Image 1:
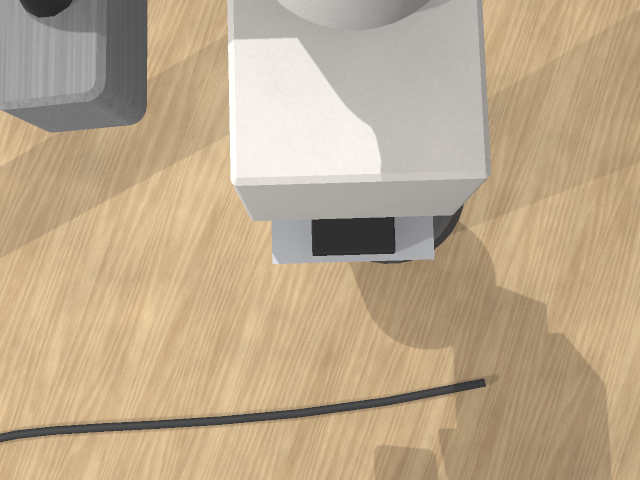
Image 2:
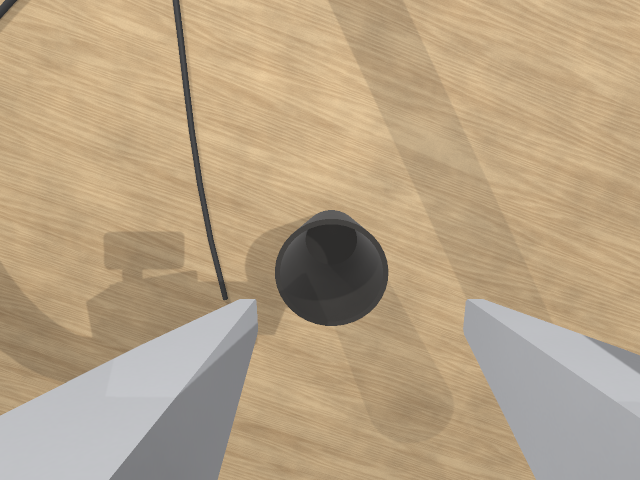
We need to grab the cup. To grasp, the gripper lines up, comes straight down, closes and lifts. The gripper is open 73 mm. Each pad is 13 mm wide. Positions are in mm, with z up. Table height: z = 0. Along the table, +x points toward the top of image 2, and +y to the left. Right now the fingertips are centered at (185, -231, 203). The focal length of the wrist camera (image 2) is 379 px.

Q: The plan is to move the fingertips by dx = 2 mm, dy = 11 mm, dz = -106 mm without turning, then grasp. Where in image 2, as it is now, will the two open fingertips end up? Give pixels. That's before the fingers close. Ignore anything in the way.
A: (270, 236) and (388, 235)

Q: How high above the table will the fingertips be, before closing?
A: 98 mm

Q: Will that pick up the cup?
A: No

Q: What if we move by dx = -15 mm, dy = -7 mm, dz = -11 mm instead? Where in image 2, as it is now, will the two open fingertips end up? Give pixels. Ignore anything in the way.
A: (282, 337) and (469, 337)
